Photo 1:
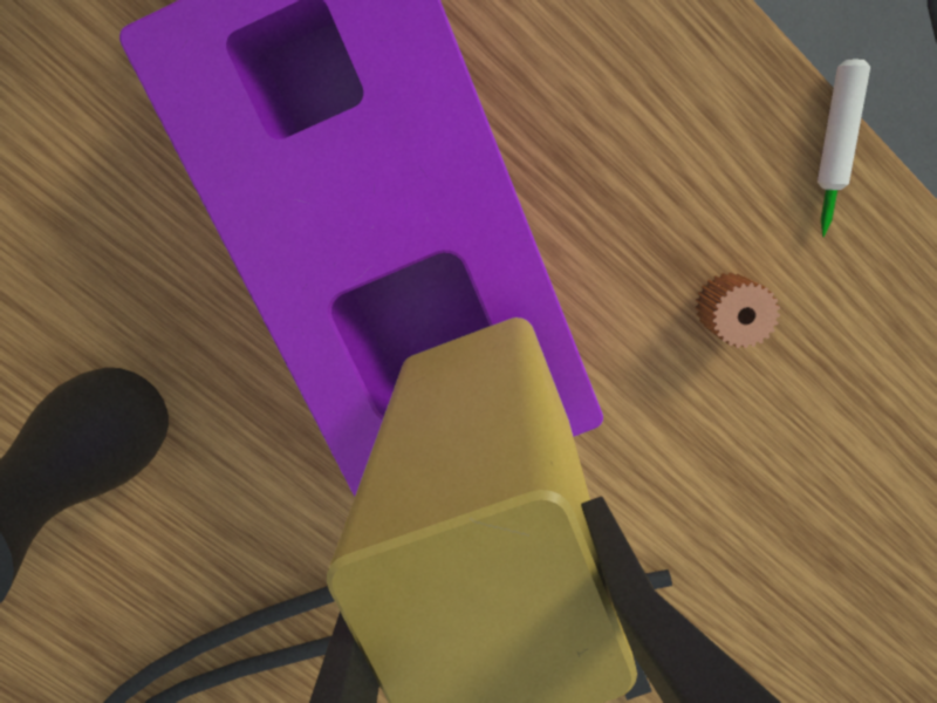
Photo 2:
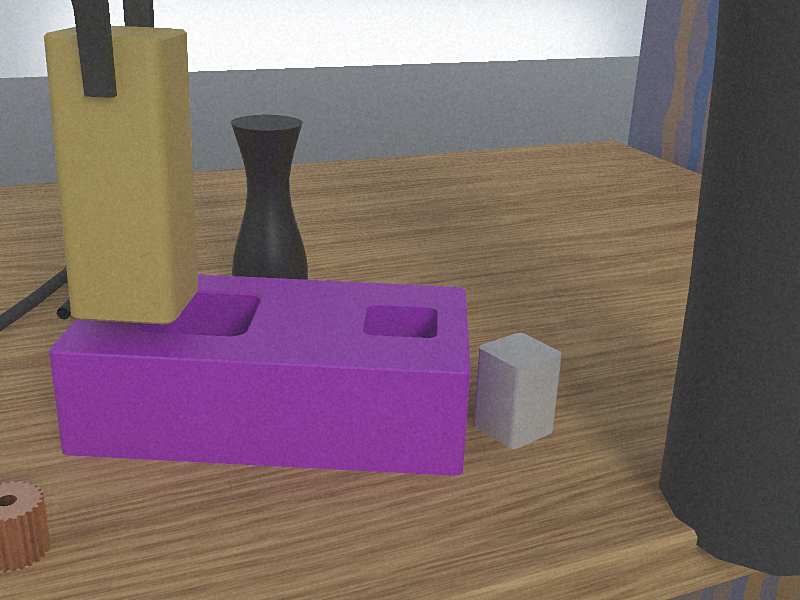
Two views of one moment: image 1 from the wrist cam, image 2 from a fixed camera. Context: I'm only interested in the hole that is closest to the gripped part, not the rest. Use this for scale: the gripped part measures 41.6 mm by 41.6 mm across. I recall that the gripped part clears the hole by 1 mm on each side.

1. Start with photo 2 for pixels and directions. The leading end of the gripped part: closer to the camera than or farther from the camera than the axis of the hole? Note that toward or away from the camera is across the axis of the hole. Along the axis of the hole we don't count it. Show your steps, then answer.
Photo 2: tip at (137, 303), hole at (202, 311)
Photo 1: tip at (486, 397), hole at (418, 339)
Let g be the gap along the axis, d the offset away from photo 2's camera, and s the offset to the right in photo 2
s ≈ -25.7 mm
In photo 2 it looks 4.5 mm out along the axis: 0.91 g + 0.4 d + 0.01 s = 4.5
In photo 1 it looks 12.9 mm out along the axis: 0.27 g + 0.76 d - 0.59 s = 12.9
Solving: g = 7.7 mm, d = -5.7 mm
Answer: Closer
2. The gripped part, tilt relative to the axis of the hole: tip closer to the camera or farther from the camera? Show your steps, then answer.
If it were straight, the gripped part would be seen about 67° from end-on
It's seen about 69° from end-on
Its tail end leans 69 - 67 = 2° farther from the camera, so its tip points closer to the camera
Answer: Closer
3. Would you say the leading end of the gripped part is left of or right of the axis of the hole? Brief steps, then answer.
Tip at (137, 303), hole at (202, 311)
Gap along the axis ≈ 7.8 mm
Pushed straight in, it lands at (138, 321)
Its miss has a component of 63.7 px left
Scale that way ≈ 2.48 px/mm
Offset = 63.7 / 2.48 = 25.7 mm
Answer: Left
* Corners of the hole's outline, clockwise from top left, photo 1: (323, 302), (456, 246), (510, 375), (383, 425)
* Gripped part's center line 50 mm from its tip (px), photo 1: (485, 473)
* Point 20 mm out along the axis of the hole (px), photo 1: (414, 358)
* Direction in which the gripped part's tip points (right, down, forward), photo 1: [0.03, -0.30, 0.95]
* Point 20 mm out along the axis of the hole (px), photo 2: (199, 267)
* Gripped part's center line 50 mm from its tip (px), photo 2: (128, 183)
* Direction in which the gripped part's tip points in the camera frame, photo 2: [-0.04, 0.93, 0.36]
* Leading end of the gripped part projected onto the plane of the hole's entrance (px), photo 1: (485, 389)
